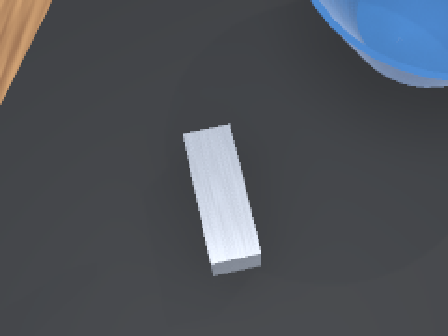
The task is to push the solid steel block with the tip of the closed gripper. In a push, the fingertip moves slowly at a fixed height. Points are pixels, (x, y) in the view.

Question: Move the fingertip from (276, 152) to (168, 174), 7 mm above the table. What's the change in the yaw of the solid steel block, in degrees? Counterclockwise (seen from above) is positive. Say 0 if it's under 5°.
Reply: 55
